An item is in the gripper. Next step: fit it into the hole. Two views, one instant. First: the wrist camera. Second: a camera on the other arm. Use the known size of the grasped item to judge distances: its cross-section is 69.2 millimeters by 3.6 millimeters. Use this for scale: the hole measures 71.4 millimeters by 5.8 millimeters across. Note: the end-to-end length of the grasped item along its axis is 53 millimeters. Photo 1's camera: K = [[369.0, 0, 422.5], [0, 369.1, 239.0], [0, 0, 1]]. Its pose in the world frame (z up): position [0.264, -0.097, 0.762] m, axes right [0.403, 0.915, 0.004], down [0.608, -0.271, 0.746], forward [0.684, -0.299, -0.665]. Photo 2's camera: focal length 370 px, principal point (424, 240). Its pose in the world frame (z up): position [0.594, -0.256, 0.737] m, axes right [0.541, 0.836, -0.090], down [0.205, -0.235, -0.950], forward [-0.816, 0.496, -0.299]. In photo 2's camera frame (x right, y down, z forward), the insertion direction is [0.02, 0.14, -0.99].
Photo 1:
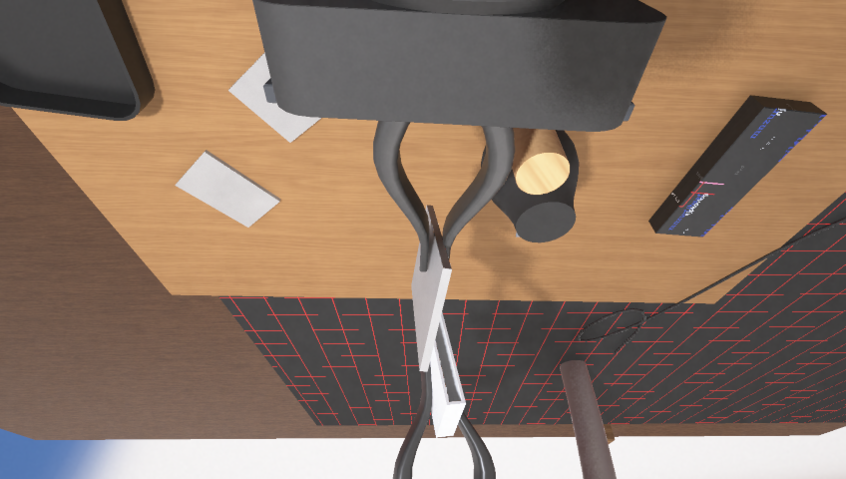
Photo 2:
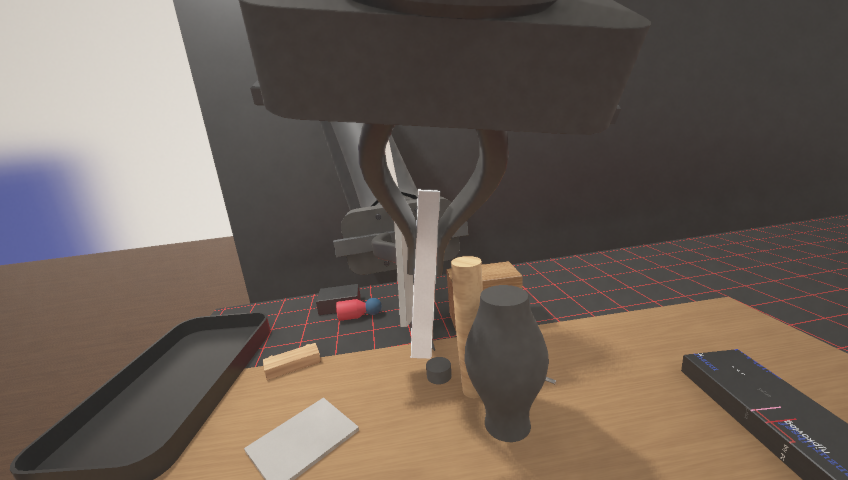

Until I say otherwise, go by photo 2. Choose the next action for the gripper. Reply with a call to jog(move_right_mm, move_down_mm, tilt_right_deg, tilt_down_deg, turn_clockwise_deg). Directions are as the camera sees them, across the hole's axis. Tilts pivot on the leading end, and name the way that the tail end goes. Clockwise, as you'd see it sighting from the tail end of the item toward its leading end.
jog(13.0, -3.0, -5, -13, -7)
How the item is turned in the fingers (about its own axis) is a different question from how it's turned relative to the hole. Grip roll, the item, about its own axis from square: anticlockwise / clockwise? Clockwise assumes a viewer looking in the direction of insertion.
anticlockwise
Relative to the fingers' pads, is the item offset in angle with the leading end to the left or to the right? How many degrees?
left, 7.3°
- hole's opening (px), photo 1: (440, 336)
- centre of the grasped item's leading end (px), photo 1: (418, 321)
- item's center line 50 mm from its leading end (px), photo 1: (435, 236)
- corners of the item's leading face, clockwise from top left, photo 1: (411, 285), (417, 286), (427, 372), (419, 371)
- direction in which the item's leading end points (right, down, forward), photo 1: [-0.17, 0.89, 0.42]
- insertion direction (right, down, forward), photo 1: [-0.12, 0.77, 0.63]
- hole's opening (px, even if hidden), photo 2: (423, 261)
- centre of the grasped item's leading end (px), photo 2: (399, 263)
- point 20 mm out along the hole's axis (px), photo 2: (422, 254)
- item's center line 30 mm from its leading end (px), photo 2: (405, 264)
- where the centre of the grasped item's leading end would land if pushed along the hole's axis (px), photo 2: (399, 267)
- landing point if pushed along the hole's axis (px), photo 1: (416, 332)
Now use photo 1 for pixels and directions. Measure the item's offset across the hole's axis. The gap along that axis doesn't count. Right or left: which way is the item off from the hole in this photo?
It's off to the left.
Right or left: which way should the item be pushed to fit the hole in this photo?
It should be pushed to the right.
